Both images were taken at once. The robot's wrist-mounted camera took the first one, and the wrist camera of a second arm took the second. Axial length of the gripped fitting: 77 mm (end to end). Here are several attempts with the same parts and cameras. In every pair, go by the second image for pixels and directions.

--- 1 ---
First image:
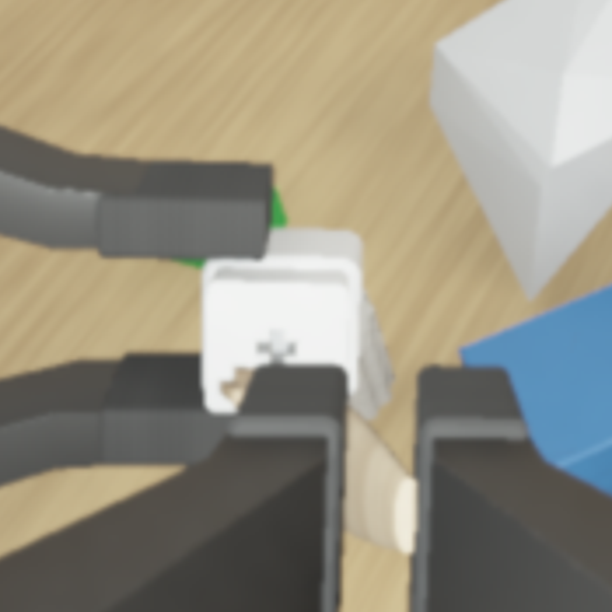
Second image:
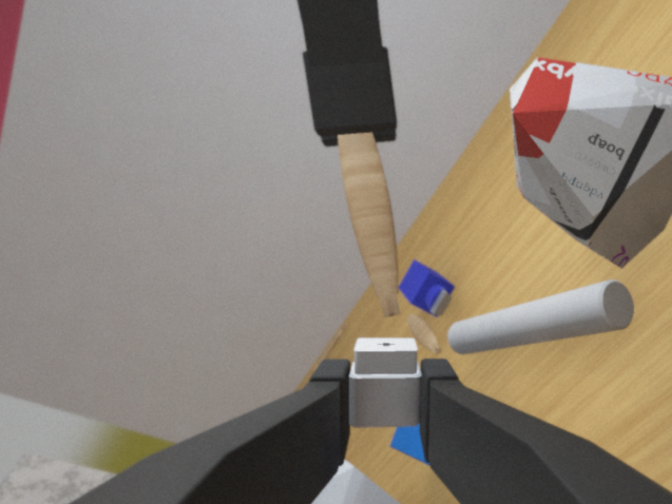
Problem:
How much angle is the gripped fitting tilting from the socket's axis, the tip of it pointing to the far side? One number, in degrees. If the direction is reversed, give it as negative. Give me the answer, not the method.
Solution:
-17
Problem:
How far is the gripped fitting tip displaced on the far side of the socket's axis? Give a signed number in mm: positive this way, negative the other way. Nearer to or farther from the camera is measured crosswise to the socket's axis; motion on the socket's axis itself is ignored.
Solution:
-4.2
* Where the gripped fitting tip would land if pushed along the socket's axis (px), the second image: [391, 347]

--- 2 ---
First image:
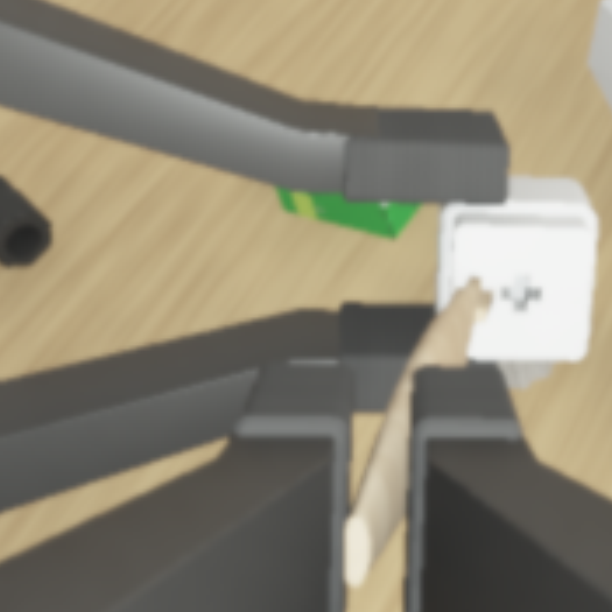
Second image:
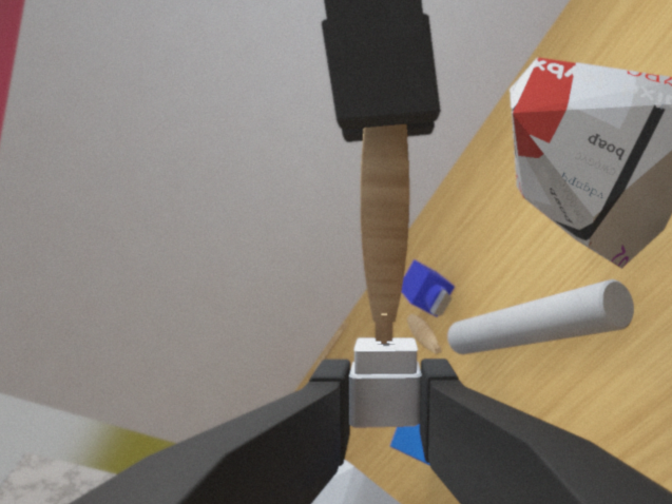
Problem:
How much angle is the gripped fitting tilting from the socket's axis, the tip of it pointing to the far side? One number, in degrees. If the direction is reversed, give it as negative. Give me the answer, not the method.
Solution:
+11
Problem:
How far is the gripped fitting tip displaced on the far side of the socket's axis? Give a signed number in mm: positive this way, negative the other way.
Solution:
-6.6
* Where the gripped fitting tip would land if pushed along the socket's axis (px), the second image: [384, 348]
